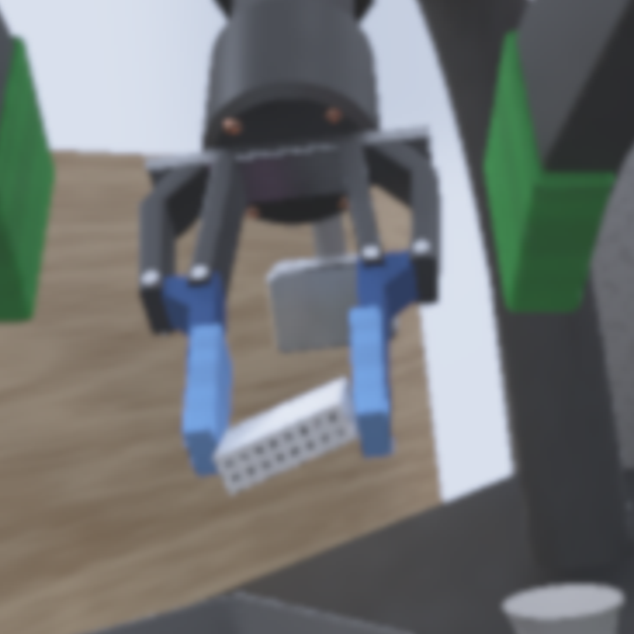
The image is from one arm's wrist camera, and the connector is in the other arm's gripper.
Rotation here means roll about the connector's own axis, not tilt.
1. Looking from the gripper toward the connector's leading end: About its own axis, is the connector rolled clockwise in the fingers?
yes
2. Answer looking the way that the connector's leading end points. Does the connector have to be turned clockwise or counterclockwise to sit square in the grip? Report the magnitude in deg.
18 degrees counterclockwise
